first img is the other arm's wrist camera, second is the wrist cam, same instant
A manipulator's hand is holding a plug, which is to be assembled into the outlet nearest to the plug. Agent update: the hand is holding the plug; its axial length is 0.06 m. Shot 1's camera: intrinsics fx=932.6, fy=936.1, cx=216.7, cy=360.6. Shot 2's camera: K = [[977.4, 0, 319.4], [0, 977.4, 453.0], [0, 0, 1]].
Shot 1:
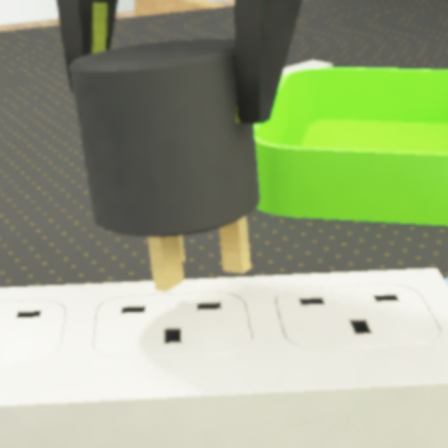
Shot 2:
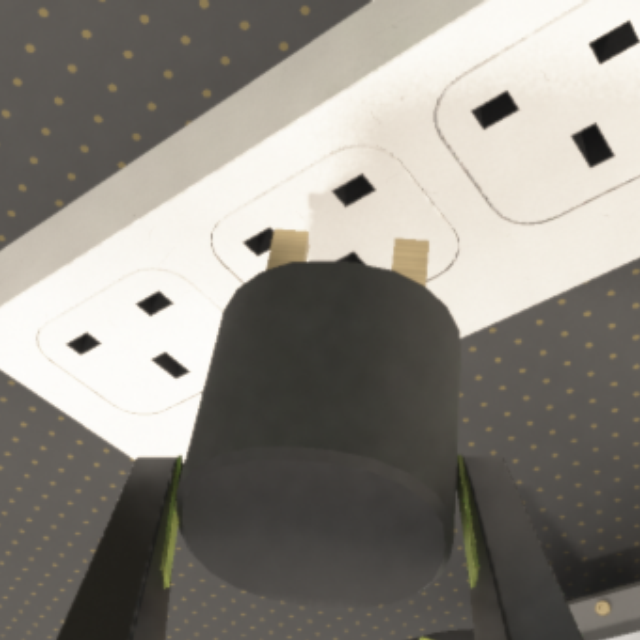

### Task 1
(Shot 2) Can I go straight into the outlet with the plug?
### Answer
No. Swing the plug's rear end 6° right and 2° away from the camera, pivoting on its leading end. Turn it 36° counterclockwise, as seen from its rear end. Move the plug 3 mm left and 3 mm away from the camera. Then push it straight in.
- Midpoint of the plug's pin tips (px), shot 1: (185,277)
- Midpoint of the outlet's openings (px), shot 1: (172,323)
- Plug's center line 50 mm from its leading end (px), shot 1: (163,91)
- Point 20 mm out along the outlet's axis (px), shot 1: (168,257)
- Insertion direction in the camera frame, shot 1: [0.02, 0.87, 0.50]
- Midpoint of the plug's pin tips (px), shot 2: (350,280)
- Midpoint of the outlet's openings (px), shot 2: (335,246)
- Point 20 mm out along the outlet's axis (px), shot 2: (335,318)
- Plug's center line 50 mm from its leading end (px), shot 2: (319,490)
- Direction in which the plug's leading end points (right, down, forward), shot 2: [0.12, -0.78, 0.61]
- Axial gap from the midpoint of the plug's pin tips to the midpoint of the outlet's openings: 13 mm
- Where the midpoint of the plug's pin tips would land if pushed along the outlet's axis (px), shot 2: (349,234)
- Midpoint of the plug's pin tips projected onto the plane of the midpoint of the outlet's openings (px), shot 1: (186,320)
